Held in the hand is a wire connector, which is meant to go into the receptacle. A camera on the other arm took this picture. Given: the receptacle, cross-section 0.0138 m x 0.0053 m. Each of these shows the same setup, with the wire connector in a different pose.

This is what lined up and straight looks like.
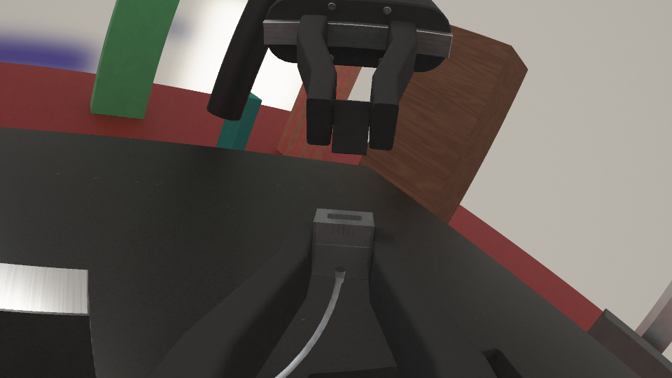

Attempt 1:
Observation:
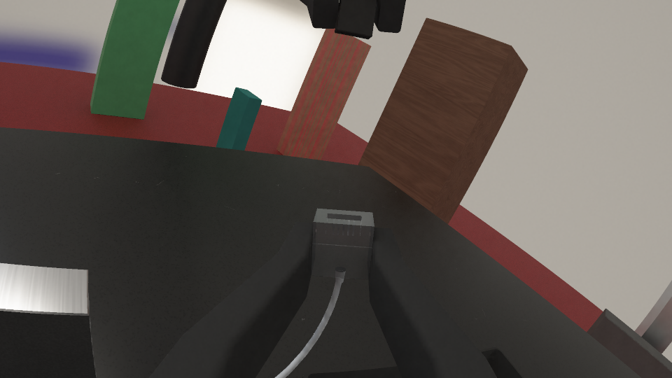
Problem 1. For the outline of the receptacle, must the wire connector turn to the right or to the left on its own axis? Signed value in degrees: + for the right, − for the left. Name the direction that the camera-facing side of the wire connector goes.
-13

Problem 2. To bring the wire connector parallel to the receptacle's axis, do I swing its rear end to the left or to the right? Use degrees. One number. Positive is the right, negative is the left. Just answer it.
-4
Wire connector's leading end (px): (353, 34)
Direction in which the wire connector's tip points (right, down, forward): [-0.14, 0.98, 0.16]
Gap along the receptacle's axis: 69.3 mm

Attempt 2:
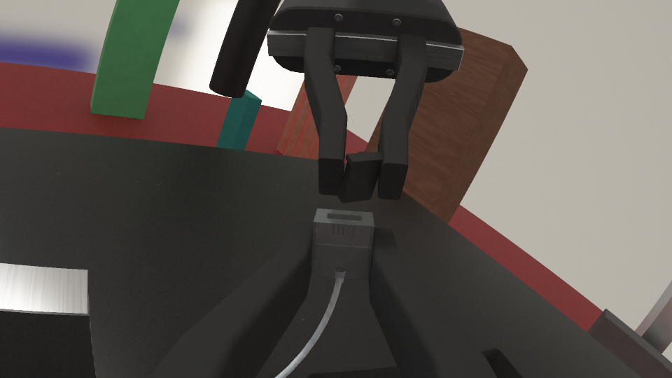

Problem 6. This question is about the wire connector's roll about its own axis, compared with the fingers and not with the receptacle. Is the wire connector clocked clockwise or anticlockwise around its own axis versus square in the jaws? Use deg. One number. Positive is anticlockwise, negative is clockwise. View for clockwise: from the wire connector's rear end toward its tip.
29

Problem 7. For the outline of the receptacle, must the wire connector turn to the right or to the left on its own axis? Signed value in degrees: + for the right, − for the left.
-30

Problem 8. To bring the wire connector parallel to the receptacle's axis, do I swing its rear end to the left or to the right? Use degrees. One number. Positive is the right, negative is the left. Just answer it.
-10
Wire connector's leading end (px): (354, 198)
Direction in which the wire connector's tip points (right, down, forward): [-0.21, 0.77, 0.60]
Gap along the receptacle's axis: 7.8 mm

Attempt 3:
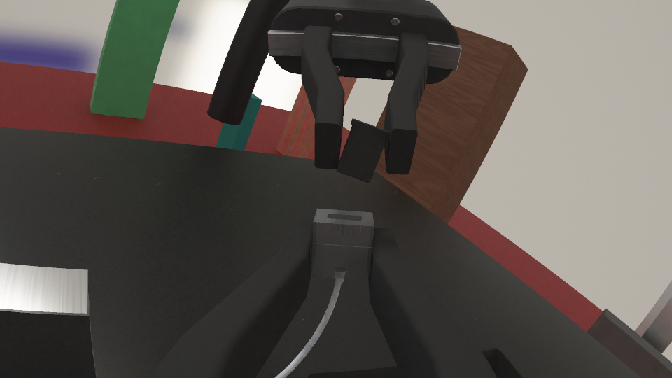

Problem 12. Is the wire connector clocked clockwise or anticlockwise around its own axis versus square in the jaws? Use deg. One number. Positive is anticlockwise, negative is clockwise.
0

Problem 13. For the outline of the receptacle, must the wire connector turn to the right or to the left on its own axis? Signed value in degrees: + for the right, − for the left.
0

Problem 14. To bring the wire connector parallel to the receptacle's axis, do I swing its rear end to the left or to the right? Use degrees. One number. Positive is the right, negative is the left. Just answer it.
-16
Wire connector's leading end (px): (352, 176)
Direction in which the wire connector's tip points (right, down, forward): [-0.34, 0.90, 0.29]
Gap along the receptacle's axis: 18.3 mm

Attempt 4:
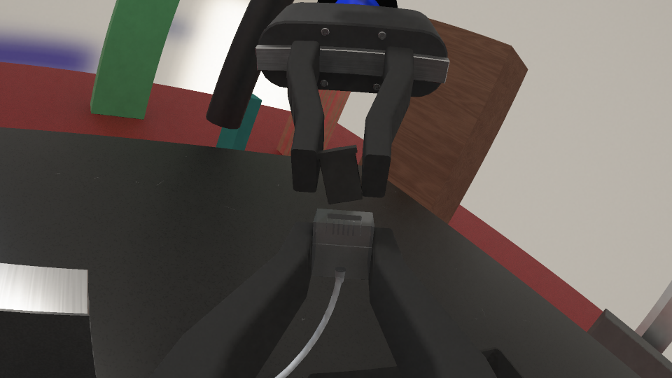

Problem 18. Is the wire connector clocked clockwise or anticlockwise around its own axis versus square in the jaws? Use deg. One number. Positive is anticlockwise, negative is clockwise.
0

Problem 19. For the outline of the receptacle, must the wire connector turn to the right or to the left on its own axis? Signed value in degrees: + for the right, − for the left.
0

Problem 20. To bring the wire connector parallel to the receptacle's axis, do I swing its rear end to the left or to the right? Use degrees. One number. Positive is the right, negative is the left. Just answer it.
14
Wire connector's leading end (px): (345, 200)
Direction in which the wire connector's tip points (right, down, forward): [0.18, 0.93, 0.32]
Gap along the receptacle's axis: 8.8 mm

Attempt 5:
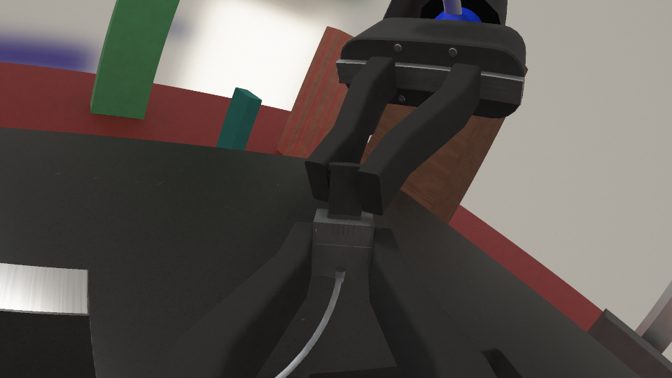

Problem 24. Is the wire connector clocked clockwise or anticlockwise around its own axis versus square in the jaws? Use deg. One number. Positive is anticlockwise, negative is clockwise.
26

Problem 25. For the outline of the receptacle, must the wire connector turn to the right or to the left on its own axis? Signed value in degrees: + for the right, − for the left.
0

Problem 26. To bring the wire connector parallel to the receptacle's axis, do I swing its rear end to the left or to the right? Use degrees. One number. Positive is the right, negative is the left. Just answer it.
0
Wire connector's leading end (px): (344, 213)
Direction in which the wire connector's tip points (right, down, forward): [-0.07, 0.95, 0.30]
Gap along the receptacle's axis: 1.7 mm

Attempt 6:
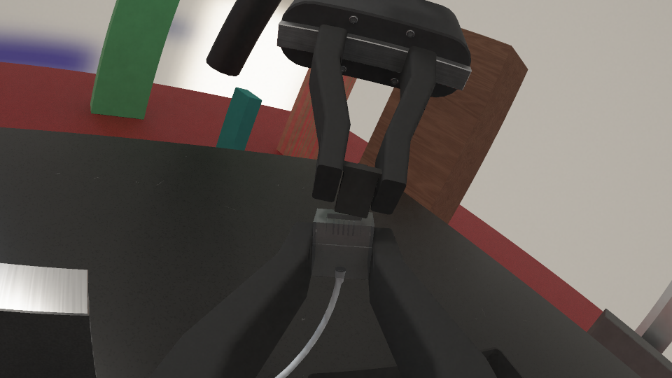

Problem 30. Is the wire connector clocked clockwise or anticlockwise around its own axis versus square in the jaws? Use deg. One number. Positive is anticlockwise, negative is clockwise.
0

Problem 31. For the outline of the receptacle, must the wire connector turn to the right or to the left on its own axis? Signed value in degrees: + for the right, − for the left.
-1

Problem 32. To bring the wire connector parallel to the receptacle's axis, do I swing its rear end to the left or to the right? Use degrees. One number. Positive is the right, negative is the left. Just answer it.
-9
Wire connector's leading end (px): (350, 212)
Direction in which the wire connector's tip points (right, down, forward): [-0.22, 0.87, 0.43]
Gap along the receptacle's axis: 2.3 mm

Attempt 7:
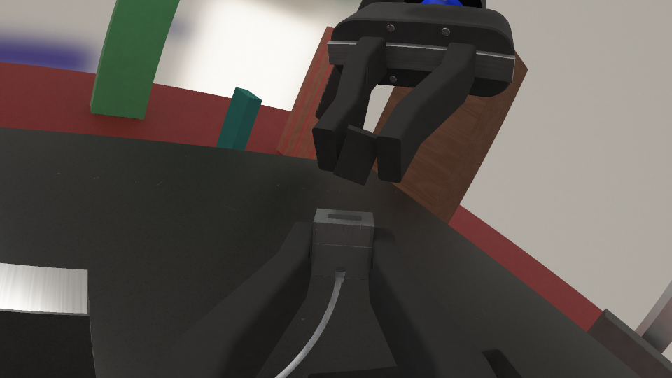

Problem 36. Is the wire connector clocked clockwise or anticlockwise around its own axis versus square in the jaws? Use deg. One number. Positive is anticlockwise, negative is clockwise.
17

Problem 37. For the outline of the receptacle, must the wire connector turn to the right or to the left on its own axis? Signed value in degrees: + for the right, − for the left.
3

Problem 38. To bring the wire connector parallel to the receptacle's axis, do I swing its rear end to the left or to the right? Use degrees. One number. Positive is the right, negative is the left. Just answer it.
-15
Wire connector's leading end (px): (349, 177)
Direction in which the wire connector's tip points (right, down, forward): [-0.32, 0.82, 0.47]
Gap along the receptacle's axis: 15.3 mm
